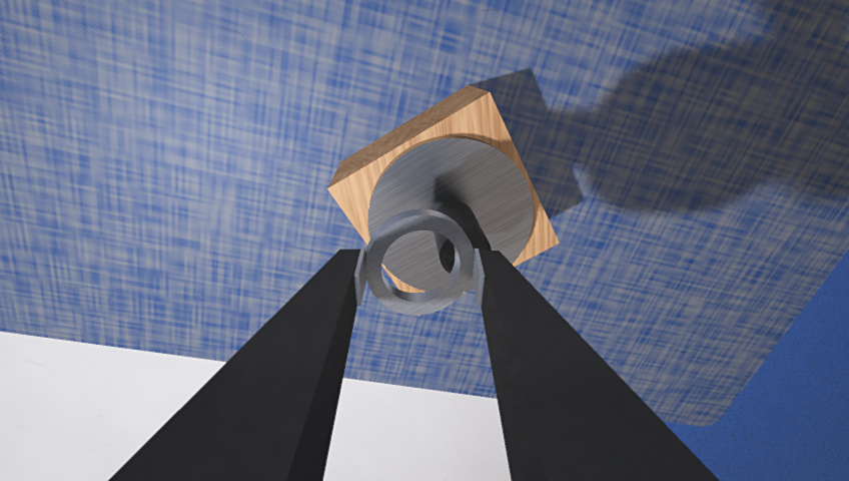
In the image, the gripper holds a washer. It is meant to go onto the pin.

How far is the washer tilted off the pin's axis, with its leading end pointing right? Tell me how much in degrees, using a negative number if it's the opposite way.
-5.7
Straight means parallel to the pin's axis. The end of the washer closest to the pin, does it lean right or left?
It leans left.
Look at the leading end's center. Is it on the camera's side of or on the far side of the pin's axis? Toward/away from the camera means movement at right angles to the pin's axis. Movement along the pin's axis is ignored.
Camera's side
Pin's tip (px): (466, 256)
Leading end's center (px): (418, 259)
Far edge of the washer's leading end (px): (431, 302)
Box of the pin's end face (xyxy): [445, 237, 487, 275]
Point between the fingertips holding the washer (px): (419, 262)
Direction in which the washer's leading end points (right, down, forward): [-0.17, -0.38, 0.91]
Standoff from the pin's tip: 18.4 mm
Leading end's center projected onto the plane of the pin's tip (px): (415, 237)
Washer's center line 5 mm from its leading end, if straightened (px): (419, 266)
